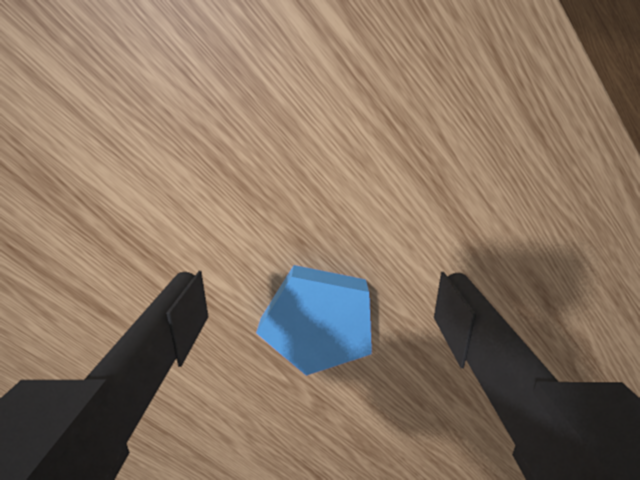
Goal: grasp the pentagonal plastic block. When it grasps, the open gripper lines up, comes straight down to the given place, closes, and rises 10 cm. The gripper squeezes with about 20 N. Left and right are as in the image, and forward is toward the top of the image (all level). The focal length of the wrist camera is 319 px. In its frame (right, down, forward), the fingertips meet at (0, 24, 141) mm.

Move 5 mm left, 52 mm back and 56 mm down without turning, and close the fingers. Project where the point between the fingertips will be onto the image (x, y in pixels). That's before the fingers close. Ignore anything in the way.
(314, 316)

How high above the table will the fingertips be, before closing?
6 mm

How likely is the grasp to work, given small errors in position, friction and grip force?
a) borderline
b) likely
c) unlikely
b
